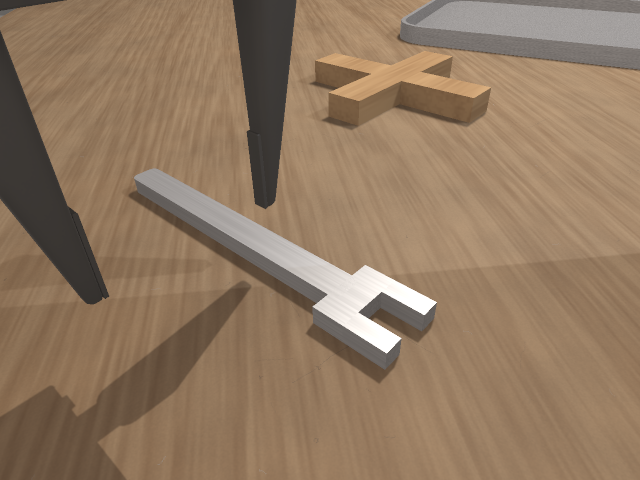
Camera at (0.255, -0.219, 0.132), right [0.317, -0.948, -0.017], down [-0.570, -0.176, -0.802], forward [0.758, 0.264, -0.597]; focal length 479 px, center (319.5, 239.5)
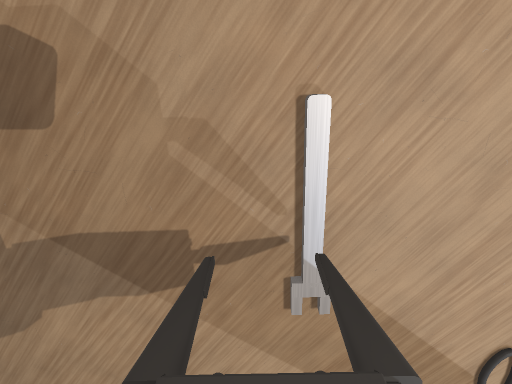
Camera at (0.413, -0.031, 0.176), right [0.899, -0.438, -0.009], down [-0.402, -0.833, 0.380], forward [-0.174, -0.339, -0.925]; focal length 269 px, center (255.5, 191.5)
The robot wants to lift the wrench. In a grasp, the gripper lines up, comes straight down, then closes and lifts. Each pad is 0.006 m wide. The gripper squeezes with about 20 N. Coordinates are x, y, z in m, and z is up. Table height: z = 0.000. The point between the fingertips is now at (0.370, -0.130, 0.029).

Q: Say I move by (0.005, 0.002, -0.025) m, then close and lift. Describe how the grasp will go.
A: A finger hits the wrench on the way in.
